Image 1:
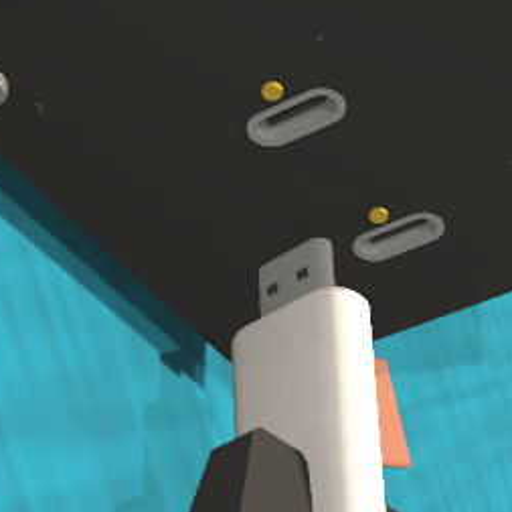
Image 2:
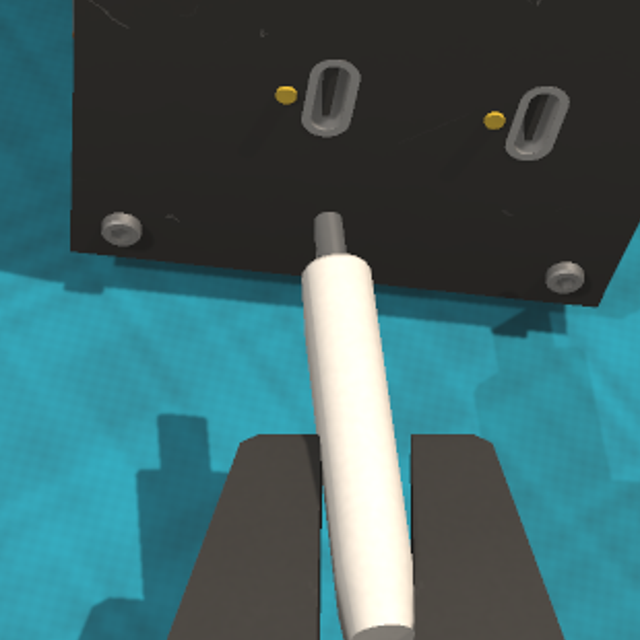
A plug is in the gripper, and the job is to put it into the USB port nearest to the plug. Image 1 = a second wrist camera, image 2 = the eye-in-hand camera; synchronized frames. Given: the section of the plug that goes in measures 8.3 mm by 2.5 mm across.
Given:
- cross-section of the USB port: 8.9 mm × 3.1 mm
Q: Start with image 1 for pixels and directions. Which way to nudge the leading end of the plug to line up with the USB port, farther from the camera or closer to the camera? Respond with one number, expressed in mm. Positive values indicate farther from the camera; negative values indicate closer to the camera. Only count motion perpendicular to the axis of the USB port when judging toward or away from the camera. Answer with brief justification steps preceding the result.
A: Image 1: leading end at (294, 256), USB port at (296, 117)
Image 2: leading end at (328, 237), USB port at (330, 98)
Let g be the gap along the axis, d the offset away from image 1's camera, and s the offset to the right in image 1
s ≈ 0.0 mm
In image 1 it looks 12.4 mm out along the axis: 0.72 g + 0.7 d = 12.4
In image 2 it looks 0.0 mm across the axis (right is positive): 0.76 d + 0.65 s = 0.0
Solving: g = 17.2 mm, d = 0.0 mm
=> 0.0
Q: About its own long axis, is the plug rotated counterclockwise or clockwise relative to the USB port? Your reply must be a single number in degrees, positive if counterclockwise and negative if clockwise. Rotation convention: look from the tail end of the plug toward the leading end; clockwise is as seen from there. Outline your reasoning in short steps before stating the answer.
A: Across its leading end, its midline runs from (262, 273) to (328, 238)
Matched to the USB port, that would run from (258, 270) to (332, 241)
So it's rolled about 10° counterclockwise
=> 10
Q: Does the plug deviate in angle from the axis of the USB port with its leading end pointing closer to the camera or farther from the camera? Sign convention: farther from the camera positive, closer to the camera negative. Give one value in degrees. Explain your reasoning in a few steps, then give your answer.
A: If it were straight, the plug would be seen about 51° from end-on
It's seen about 57° from end-on
Its tail end leans 57 - 51 = 6° farther from the camera, so its leading end points closer to the camera
=> -6
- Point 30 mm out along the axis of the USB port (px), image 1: (293, 368)
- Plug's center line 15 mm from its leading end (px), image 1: (303, 398)
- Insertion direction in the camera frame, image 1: [0.00, -0.88, 0.48]
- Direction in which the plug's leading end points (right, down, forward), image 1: [-0.06, -0.92, 0.38]
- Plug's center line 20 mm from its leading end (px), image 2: (352, 421)
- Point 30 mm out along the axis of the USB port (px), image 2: (326, 350)
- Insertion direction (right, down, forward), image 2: [0.00, -0.88, 0.48]
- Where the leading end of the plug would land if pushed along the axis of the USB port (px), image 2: (330, 99)
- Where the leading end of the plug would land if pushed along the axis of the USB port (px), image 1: (296, 118)
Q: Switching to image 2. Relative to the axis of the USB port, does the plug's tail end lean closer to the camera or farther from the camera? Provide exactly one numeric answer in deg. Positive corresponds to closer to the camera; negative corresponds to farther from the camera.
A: -1
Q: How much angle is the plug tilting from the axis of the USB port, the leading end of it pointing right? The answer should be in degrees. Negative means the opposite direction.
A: -7
